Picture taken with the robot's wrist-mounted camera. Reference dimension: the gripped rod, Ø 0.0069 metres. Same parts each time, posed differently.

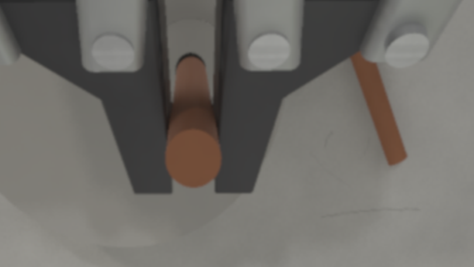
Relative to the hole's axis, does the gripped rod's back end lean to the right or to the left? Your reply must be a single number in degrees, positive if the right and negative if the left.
0

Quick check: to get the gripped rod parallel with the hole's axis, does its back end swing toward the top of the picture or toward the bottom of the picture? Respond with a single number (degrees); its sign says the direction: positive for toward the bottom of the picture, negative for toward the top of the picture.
0

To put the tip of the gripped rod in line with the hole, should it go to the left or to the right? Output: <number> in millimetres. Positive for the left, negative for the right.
0.1
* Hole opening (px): (190, 70)
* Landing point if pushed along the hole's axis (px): (191, 70)

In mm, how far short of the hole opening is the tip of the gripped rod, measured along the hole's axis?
Can't tell exactly from nearly end-on: about 0 to 16 mm. A side view would settle it.

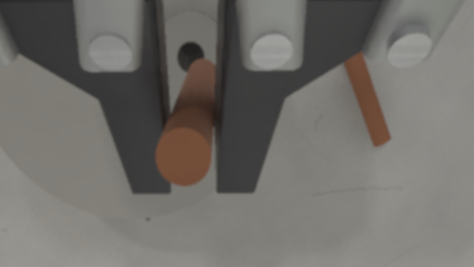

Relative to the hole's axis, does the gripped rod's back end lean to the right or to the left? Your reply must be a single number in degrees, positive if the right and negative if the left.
-3

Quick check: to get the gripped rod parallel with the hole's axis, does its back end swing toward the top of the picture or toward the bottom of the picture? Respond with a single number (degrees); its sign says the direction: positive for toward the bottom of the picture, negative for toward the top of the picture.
1

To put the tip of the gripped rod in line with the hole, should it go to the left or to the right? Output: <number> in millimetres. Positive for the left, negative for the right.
2.7
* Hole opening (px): (190, 57)
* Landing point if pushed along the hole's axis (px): (201, 59)

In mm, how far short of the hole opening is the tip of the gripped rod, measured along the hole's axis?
Can't tell exactly from nearly end-on: about 19 to 37 mm. A side view would settle it.

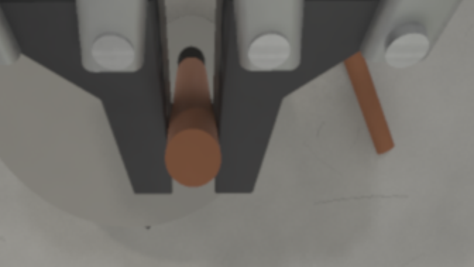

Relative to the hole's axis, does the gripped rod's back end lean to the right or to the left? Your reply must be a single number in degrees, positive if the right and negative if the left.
0

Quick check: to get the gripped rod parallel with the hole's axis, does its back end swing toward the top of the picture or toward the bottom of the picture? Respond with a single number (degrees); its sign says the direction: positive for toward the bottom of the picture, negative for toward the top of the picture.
0

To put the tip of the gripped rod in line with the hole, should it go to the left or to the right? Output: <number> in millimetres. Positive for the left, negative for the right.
0.0
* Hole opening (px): (191, 62)
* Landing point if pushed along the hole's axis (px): (191, 62)

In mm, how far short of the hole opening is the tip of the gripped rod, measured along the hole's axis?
Can't tell exactly from nearly end-on: about 15 to 32 mm. A side view would settle it.

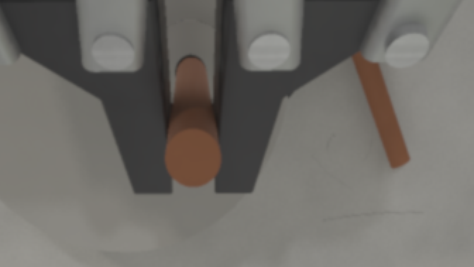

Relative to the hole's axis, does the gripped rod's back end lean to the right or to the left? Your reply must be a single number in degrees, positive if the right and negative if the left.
0

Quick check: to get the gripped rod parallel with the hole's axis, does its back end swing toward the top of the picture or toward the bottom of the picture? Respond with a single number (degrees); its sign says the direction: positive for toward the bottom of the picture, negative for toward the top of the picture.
0

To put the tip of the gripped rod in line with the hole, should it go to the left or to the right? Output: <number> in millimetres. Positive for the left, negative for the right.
0.2
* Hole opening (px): (190, 72)
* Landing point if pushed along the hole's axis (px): (191, 73)

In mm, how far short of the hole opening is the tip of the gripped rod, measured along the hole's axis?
Can't tell exactly from nearly end-on: about 0 to 12 mm. A side view would settle it.

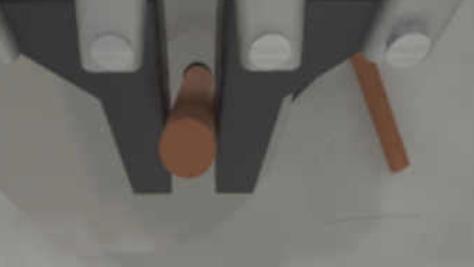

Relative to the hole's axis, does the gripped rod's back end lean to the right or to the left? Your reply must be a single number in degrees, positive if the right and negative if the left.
-2

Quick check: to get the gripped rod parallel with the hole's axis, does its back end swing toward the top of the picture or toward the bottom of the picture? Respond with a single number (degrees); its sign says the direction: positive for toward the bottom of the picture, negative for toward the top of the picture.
1

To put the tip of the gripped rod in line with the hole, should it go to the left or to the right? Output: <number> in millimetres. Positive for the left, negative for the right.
0.0
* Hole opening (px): (197, 79)
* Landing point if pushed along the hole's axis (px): (197, 78)

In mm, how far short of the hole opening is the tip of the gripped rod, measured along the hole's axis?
Can't tell exactly from nearly end-on: about 0 to 17 mm. A side view would settle it.

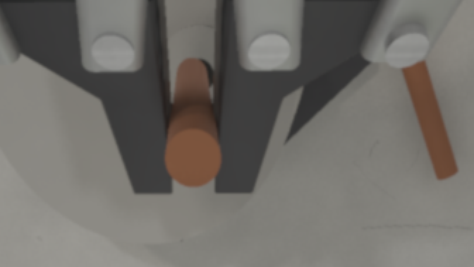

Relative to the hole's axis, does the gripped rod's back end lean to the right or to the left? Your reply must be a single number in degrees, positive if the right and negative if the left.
13

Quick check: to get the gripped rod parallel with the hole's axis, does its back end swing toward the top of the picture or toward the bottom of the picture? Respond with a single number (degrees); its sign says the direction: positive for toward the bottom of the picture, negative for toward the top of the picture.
1

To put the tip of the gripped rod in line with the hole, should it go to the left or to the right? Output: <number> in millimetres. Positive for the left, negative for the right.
-0.1
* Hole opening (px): (199, 76)
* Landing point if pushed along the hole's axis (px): (199, 69)

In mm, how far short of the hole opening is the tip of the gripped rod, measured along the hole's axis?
Can't tell exactly from nearly end-on: about 1 to 17 mm. A side view would settle it.

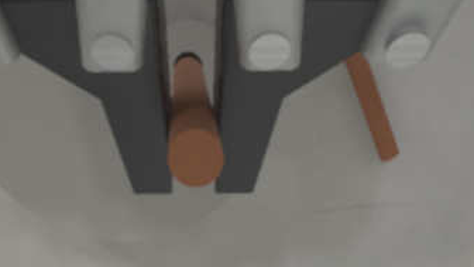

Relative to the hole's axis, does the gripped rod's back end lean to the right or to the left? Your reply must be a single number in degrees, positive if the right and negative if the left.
0

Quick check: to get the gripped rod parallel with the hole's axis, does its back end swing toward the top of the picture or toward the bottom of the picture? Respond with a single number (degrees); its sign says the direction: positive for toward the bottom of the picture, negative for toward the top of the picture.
0

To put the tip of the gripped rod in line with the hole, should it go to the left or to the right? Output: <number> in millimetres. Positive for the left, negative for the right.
0.0
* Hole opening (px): (188, 68)
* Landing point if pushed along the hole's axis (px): (188, 68)

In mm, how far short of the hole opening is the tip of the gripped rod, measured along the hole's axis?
Can't tell exactly from nearly end-on: about 5 to 21 mm. A side view would settle it.
